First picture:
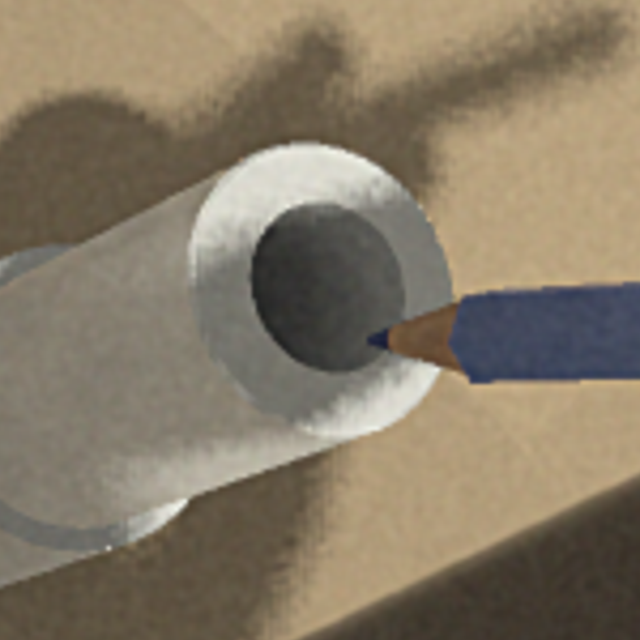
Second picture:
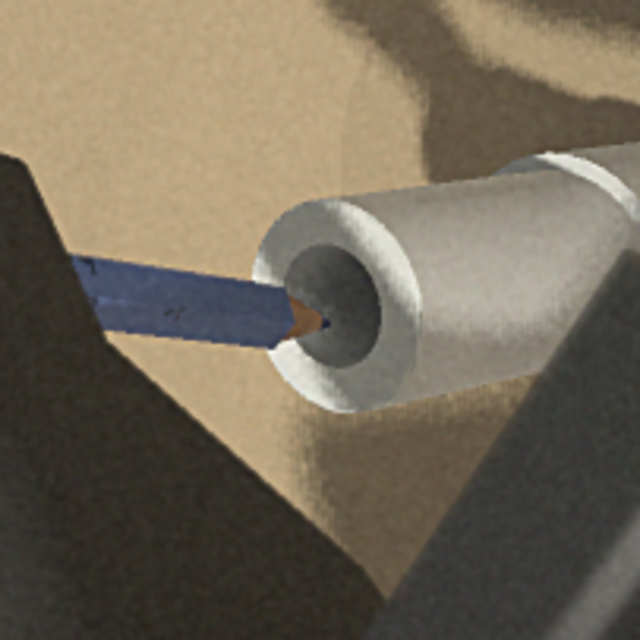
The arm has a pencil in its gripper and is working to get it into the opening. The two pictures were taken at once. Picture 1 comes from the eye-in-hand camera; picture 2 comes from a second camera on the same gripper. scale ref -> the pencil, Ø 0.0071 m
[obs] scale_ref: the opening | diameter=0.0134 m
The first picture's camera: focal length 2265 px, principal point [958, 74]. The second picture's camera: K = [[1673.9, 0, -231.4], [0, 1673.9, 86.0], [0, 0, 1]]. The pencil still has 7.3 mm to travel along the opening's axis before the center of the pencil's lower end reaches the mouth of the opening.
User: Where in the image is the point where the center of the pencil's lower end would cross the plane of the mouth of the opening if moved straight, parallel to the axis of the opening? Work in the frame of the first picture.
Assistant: [316, 362]
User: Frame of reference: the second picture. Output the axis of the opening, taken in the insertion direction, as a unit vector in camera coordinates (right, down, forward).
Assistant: [0.86, -0.05, 0.51]
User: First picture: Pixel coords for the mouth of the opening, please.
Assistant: [329, 286]
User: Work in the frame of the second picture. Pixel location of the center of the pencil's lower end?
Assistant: [328, 323]
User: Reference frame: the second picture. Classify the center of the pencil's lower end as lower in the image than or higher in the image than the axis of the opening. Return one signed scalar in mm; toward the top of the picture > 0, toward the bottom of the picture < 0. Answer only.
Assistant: -1.8
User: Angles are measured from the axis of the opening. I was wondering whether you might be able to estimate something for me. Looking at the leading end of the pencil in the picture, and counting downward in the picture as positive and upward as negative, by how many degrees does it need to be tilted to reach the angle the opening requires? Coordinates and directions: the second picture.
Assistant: -10°
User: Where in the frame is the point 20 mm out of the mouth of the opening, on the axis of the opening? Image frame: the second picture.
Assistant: [194, 329]
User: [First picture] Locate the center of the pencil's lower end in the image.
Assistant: [370, 340]
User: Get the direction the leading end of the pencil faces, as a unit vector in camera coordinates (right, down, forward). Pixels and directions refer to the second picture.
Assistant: [0.77, 0.16, 0.62]
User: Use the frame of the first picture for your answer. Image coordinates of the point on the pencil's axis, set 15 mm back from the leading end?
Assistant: [523, 334]
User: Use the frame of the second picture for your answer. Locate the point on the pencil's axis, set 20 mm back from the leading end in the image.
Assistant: [211, 308]
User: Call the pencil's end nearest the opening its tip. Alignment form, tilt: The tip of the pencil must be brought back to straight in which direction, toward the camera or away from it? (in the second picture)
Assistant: The tip must be brought back 11° toward the camera.
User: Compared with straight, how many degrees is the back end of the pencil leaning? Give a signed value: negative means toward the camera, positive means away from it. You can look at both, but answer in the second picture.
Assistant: -11°
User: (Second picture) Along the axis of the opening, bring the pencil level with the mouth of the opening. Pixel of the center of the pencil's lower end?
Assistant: [376, 315]
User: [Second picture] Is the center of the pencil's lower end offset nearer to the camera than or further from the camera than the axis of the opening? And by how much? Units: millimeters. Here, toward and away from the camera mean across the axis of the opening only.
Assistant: Nearer, 5.9 mm
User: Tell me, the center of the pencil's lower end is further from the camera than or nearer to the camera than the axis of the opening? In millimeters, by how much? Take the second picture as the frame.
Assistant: Nearer, 5.9 mm
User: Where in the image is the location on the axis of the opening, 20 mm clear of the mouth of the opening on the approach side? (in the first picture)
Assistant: [485, 219]
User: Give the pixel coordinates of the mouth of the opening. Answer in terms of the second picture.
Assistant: [330, 306]
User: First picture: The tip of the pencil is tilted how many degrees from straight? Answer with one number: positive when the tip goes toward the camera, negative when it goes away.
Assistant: +6°
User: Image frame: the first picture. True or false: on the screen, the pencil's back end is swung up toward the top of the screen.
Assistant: False
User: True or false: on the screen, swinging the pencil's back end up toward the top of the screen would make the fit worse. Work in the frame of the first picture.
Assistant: False
